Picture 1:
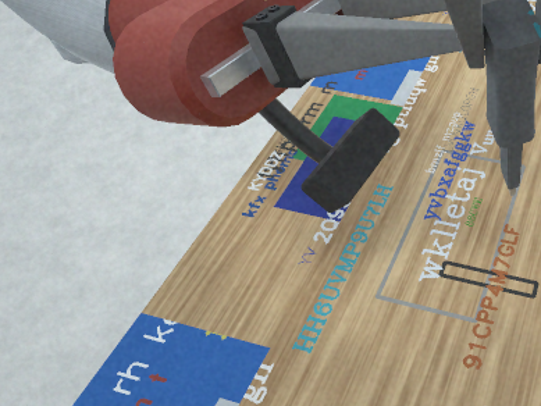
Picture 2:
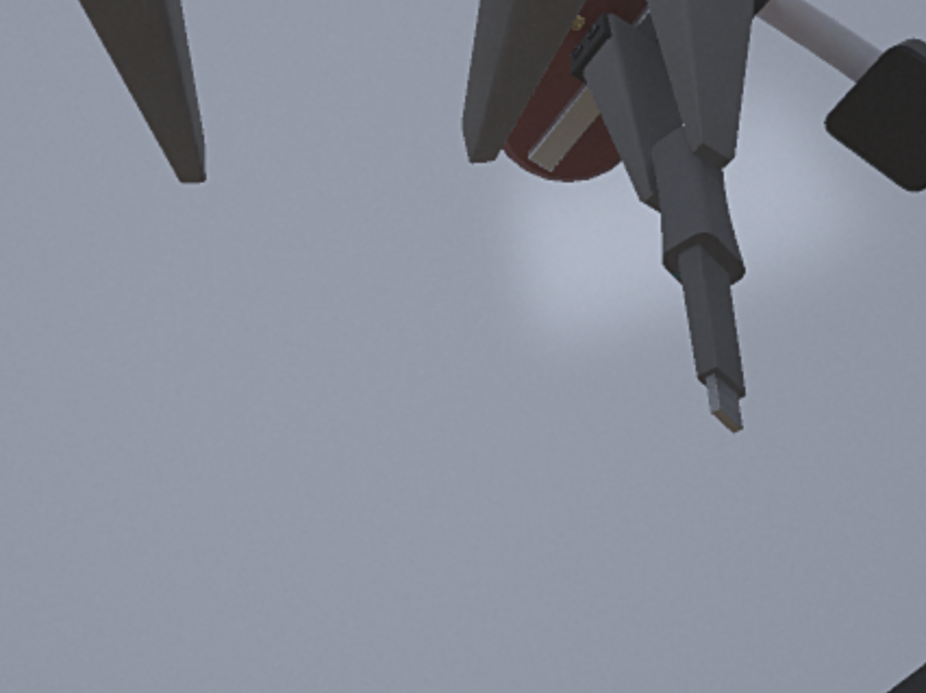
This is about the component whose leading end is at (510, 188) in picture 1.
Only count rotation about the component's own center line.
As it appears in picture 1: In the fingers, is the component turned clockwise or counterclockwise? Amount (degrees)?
Counterclockwise, 14°
